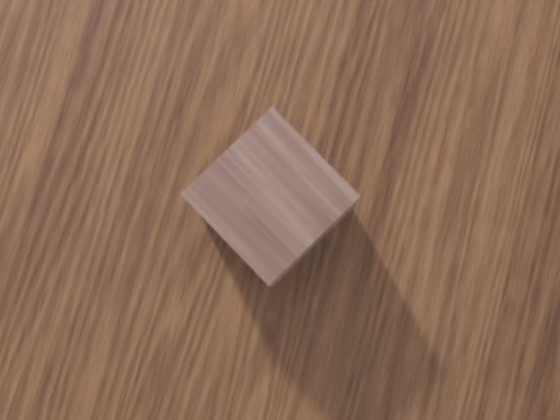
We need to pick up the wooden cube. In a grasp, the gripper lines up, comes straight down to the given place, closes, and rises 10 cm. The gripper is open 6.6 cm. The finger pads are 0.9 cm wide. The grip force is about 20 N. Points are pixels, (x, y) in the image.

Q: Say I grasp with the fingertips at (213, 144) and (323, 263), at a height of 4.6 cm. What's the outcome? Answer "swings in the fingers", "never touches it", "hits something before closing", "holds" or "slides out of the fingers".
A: holds
